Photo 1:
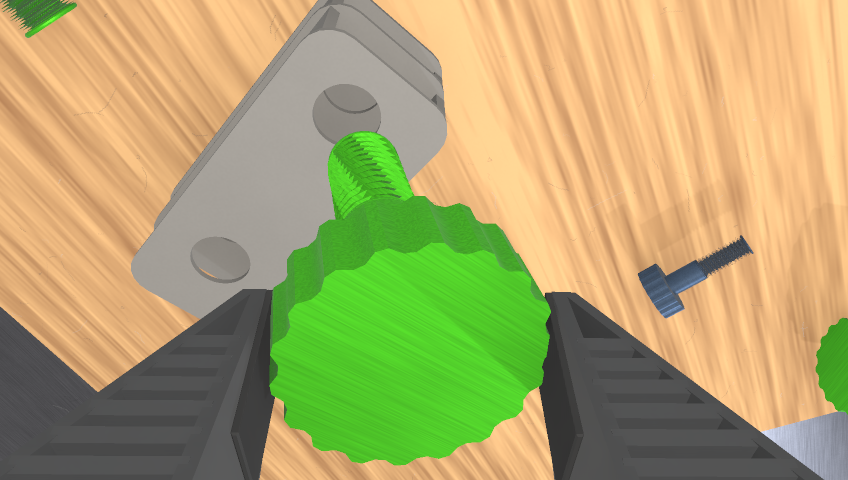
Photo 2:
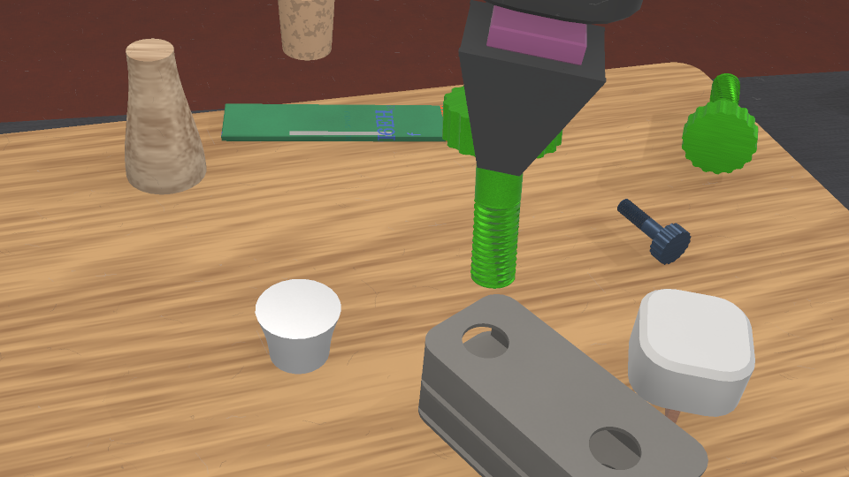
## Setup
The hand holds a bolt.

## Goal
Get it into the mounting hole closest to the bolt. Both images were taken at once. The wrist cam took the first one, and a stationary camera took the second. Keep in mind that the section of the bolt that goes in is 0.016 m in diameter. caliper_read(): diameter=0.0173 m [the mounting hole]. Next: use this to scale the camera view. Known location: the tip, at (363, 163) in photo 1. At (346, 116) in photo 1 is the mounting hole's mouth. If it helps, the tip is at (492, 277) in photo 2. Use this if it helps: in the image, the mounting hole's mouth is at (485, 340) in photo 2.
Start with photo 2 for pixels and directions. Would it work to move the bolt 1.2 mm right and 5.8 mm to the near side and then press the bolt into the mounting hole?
No. Tilt the bolt's tail end 5 degrees right and 10 degrees to the near side, pivoting on its tip. Then make that move, and slide it straight in.

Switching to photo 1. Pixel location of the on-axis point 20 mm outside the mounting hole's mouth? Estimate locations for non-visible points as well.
(339, 154)

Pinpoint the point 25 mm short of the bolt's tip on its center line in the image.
(377, 218)

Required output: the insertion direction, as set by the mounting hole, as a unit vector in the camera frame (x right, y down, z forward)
[-0.01, -0.58, 0.81]

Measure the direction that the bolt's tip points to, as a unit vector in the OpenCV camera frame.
[-0.19, -0.51, 0.84]

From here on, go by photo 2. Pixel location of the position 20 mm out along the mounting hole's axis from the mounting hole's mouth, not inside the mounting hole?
(492, 301)

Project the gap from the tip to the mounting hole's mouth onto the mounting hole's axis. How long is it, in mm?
25.9 mm

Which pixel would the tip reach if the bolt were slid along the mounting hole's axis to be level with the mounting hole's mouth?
(484, 328)

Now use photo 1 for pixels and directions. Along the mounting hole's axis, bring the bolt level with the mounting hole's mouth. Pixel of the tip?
(370, 113)
